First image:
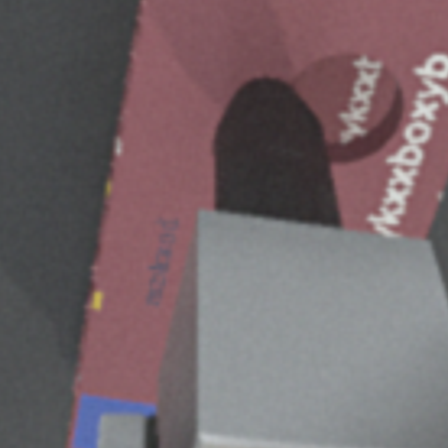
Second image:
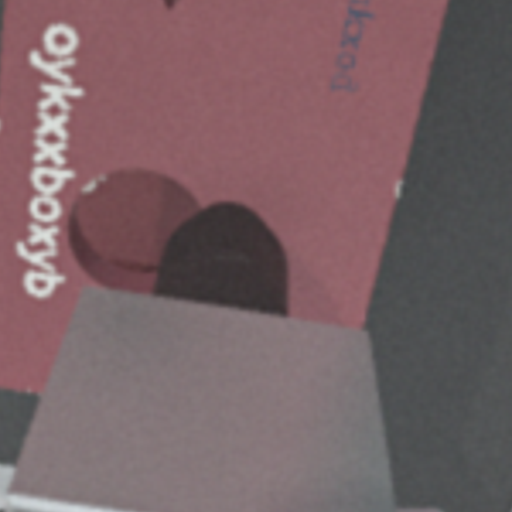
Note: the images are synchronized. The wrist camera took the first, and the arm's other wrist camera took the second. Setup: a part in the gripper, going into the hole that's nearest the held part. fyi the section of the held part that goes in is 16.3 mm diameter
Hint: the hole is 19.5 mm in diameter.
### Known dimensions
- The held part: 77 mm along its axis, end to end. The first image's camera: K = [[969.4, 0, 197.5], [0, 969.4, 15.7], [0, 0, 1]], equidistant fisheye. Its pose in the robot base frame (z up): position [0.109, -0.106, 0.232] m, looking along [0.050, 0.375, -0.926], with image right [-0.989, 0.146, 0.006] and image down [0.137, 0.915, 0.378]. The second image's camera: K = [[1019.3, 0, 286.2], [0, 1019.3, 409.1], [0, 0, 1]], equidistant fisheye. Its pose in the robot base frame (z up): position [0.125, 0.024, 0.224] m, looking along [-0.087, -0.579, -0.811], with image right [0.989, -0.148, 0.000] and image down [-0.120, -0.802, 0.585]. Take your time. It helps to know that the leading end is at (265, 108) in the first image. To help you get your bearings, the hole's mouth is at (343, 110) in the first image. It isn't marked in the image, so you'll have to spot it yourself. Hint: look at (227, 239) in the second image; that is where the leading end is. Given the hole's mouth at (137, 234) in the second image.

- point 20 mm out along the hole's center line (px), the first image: (362, 177)
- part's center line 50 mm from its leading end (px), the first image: (290, 338)
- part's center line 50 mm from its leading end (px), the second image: (203, 452)
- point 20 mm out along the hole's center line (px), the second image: (116, 308)
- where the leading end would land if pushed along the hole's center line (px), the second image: (227, 238)
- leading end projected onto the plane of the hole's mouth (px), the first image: (264, 106)
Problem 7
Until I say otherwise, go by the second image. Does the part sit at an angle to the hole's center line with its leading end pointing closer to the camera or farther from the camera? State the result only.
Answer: farther
